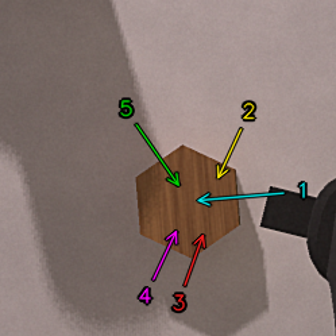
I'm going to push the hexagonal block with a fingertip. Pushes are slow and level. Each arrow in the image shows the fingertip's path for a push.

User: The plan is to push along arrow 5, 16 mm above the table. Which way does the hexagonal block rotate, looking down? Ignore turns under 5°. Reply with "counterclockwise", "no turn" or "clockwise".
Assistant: no turn
